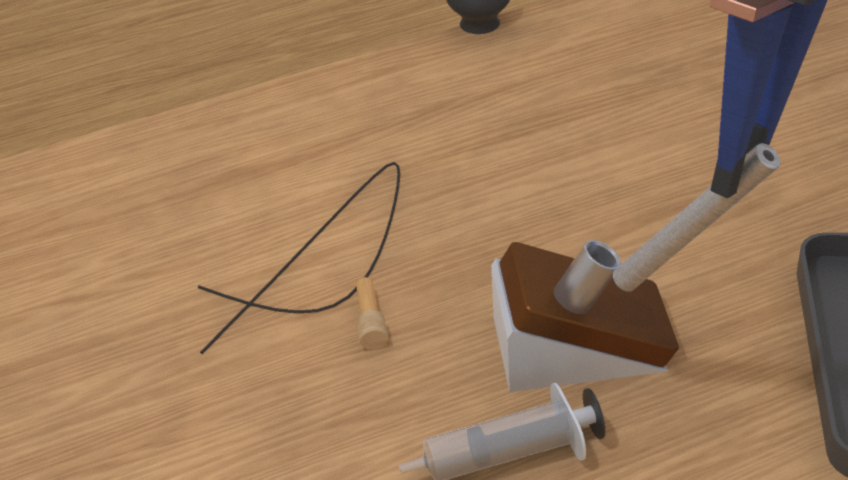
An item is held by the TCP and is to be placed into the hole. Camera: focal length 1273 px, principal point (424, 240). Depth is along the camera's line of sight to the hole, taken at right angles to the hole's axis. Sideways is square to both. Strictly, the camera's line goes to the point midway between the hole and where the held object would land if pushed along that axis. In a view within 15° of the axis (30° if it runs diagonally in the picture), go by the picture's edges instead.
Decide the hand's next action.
Tilt the item's rear end 10° left and 12° farther from the camera, pivoting on its leading end. Shift the item 1.7 cm left and 1.5 cm farther from the camera. Then slide it straight in.
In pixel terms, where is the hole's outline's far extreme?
(608, 247)
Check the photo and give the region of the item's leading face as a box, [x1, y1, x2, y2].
[612, 268, 635, 291]
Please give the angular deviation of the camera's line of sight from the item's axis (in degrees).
48
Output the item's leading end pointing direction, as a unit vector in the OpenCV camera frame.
[-0.46, 0.51, 0.73]
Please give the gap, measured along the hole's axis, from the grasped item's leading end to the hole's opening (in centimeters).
0.4
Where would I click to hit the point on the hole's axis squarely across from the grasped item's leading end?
(606, 249)
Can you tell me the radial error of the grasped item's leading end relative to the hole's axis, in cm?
2.2
